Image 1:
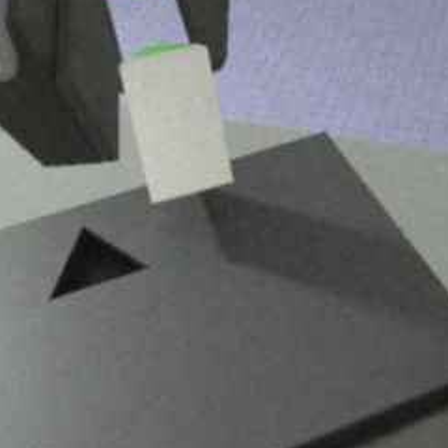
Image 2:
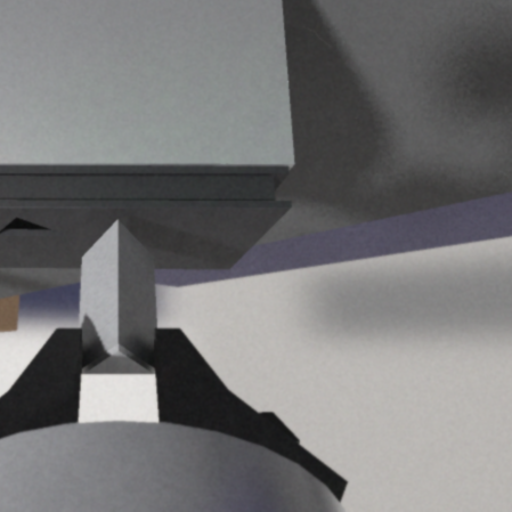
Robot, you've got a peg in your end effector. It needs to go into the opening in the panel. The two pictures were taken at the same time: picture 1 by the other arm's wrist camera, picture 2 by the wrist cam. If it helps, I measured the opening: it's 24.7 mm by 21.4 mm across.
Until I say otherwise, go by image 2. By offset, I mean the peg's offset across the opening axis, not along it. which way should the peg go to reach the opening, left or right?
left
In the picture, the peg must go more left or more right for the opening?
More left
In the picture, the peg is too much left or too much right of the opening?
Too much right
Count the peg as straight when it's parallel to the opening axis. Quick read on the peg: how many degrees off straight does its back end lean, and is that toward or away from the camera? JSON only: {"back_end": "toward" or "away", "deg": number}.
{"back_end": "toward", "deg": 21}
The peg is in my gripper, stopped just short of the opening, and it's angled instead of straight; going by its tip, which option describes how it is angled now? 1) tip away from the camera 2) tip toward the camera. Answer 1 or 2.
1
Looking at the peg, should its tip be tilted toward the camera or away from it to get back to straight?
toward
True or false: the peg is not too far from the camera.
True
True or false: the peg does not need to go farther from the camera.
False
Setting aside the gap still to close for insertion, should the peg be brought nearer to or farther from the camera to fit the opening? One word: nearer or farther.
farther
